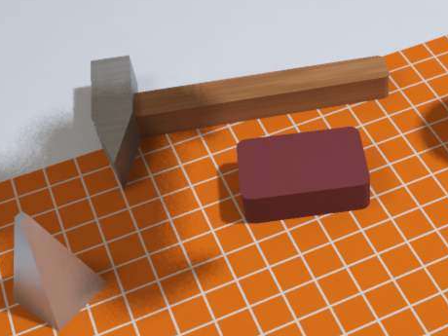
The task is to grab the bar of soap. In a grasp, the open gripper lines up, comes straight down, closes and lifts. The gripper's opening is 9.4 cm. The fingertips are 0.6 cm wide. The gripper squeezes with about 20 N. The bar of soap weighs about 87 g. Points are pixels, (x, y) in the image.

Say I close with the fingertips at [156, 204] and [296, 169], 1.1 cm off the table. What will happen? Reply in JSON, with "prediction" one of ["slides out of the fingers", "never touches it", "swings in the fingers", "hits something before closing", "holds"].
{"prediction": "hits something before closing"}
